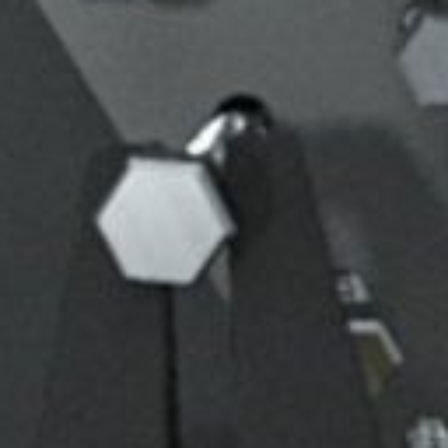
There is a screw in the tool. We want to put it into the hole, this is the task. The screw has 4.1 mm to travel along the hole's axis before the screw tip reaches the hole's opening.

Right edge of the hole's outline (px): (272, 124)
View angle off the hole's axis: 18°
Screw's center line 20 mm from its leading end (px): (206, 174)
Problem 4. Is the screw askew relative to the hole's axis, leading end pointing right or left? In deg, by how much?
8° right
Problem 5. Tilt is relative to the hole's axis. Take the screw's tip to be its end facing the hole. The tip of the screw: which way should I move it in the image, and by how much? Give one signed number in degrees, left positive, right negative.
8°
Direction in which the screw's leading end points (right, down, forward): [0.10, -0.26, 0.96]
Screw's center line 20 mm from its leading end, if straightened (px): (234, 210)
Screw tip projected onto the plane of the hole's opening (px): (240, 126)
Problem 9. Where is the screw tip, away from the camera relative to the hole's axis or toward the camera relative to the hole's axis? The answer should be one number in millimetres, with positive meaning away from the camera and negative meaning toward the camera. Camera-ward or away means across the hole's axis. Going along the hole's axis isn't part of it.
0.5
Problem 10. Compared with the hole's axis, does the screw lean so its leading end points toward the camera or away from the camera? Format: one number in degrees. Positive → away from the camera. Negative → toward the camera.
9
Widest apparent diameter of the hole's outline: 61 px
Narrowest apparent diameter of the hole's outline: 57 px
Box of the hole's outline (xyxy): [212, 93, 272, 150]
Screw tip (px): (239, 138)
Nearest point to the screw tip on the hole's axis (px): (241, 134)
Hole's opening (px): (242, 122)
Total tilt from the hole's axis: 12°
